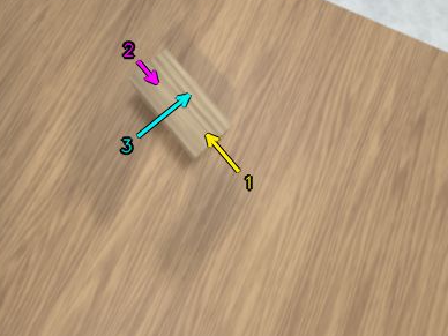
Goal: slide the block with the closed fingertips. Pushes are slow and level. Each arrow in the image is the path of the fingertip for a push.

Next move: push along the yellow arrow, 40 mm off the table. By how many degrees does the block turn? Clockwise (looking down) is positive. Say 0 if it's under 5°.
0
